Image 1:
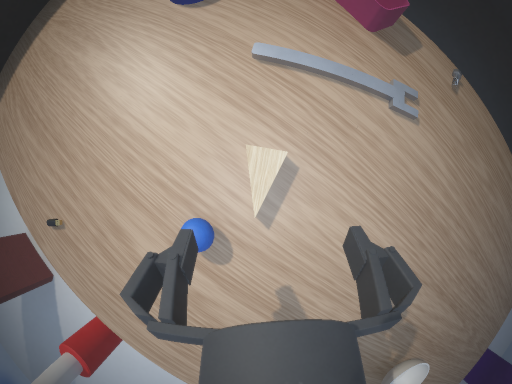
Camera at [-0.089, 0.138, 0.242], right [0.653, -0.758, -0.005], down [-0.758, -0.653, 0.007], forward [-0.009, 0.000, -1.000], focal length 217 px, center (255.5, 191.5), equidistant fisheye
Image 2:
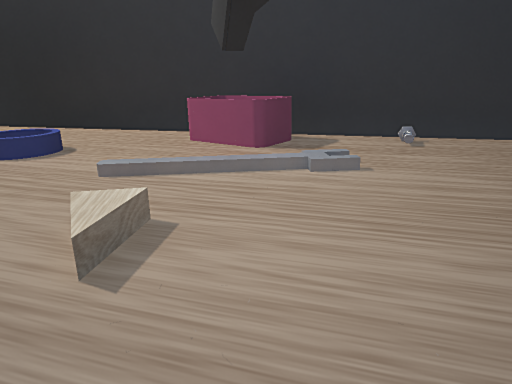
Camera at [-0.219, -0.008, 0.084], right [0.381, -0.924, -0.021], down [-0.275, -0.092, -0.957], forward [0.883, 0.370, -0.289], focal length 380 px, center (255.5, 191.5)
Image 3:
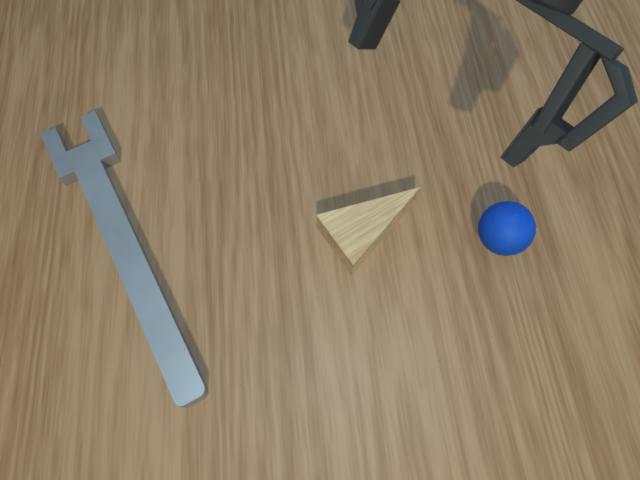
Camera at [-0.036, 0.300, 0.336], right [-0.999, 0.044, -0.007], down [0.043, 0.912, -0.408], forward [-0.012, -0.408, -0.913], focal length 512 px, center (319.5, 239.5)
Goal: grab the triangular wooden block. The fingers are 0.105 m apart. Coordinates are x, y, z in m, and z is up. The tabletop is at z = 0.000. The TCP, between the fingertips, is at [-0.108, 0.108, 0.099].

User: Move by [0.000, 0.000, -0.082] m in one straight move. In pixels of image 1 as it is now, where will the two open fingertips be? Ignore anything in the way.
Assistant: [217, 222] and [315, 221]

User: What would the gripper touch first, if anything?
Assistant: The ball

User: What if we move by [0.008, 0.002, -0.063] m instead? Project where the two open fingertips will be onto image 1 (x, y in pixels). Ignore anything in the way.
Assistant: [217, 217] and [325, 216]

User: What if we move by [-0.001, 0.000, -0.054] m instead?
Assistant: [211, 227] and [323, 225]

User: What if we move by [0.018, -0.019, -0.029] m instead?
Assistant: [237, 231] and [359, 227]

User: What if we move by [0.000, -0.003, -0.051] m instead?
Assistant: [213, 229] and [326, 227]

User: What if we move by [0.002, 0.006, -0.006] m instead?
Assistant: [193, 230] and [339, 228]

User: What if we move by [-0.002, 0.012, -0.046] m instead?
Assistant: [198, 220] and [315, 219]

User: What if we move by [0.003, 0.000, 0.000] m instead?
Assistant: [198, 237] and [348, 233]
